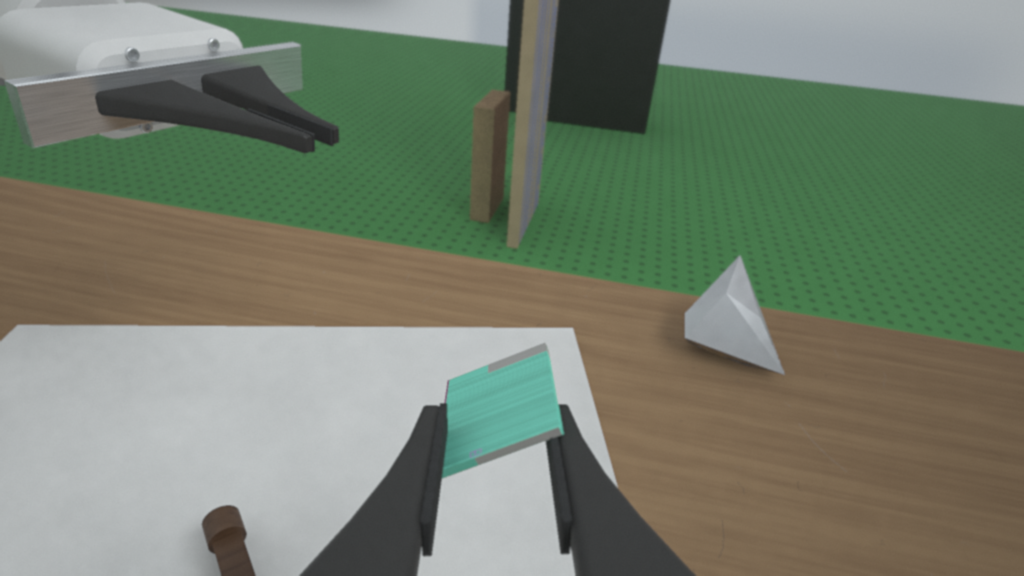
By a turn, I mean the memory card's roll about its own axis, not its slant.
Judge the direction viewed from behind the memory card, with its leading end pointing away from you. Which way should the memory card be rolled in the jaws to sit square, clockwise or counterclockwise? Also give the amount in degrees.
Clockwise, 23.5 degrees

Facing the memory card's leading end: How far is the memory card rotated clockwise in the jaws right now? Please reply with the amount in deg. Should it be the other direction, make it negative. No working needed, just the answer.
23.5
